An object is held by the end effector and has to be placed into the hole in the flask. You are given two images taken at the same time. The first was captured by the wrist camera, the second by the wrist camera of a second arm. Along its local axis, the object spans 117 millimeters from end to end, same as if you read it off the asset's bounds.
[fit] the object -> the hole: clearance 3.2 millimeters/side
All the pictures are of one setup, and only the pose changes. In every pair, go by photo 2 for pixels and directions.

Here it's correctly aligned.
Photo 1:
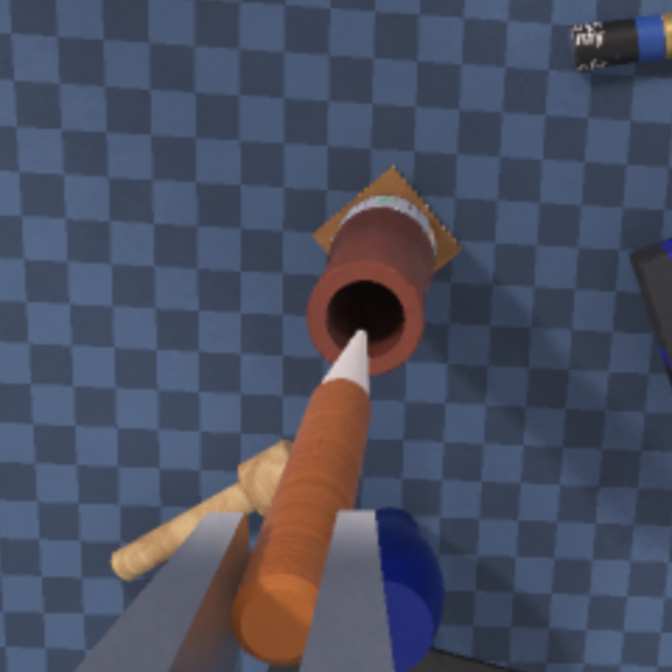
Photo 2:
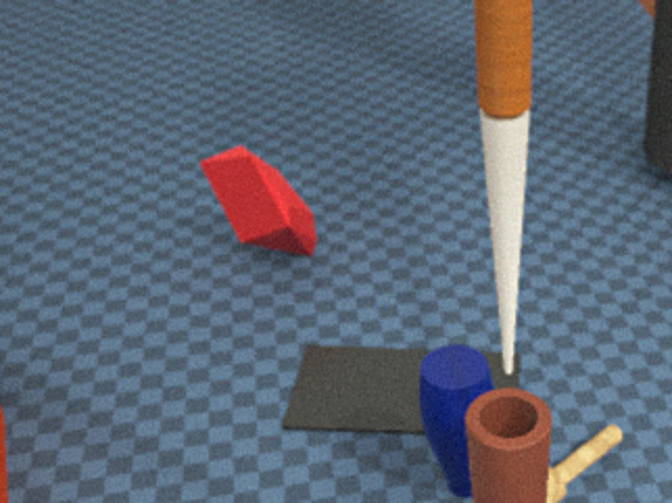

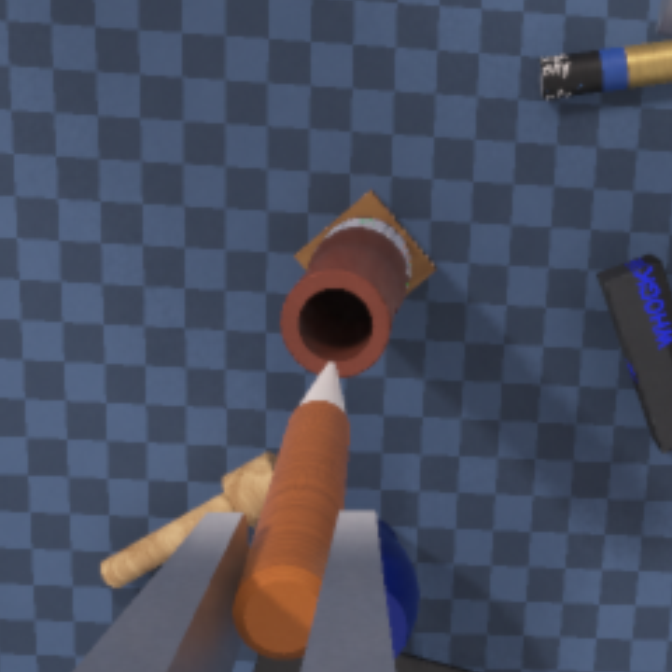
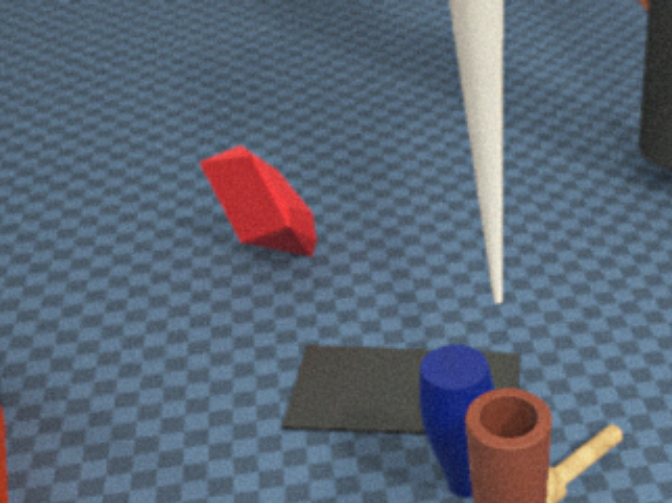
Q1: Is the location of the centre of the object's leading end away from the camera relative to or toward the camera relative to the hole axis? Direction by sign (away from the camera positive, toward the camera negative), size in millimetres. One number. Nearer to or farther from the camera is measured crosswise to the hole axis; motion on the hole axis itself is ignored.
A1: 2
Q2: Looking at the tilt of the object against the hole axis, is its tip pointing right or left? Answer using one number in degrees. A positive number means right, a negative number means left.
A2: 2
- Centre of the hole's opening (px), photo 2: (508, 416)
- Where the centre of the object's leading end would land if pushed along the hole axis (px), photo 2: (500, 410)

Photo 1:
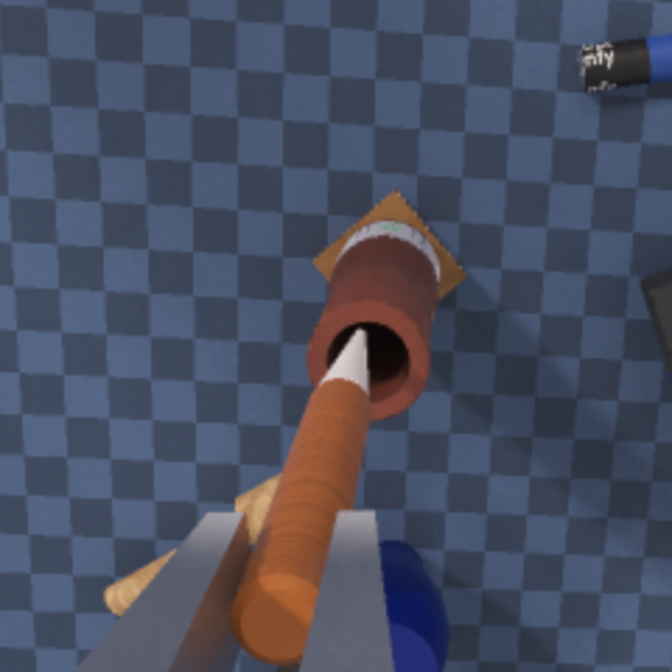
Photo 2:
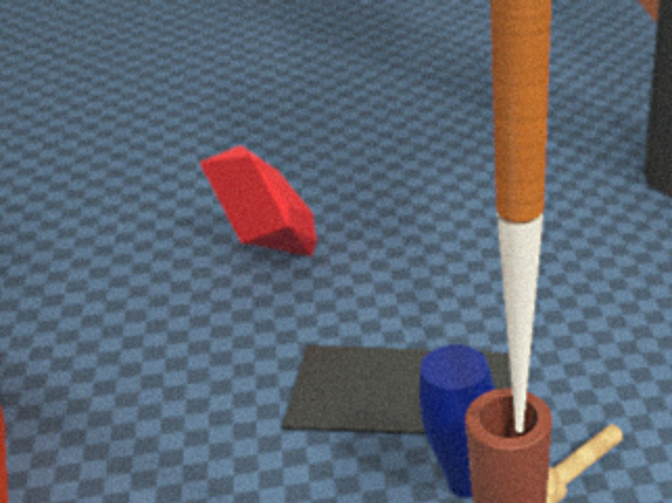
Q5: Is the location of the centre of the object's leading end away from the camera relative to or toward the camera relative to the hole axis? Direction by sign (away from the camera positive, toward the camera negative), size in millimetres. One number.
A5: -4
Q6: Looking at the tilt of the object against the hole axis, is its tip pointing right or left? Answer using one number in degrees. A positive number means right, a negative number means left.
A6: 0
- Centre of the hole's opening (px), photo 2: (508, 416)
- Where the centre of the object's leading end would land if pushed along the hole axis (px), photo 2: (519, 430)
